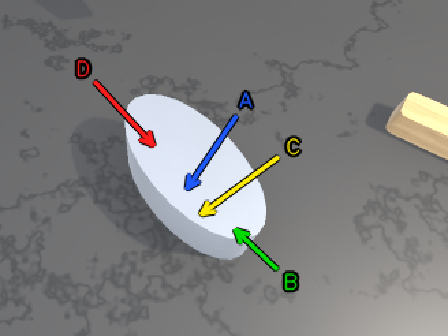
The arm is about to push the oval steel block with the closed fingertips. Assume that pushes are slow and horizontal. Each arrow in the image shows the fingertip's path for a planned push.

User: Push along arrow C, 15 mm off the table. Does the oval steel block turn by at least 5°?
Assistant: Yes

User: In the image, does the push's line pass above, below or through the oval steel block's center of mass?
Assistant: Below it

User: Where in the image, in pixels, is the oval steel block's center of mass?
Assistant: (188, 176)

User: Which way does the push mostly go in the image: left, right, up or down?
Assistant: left
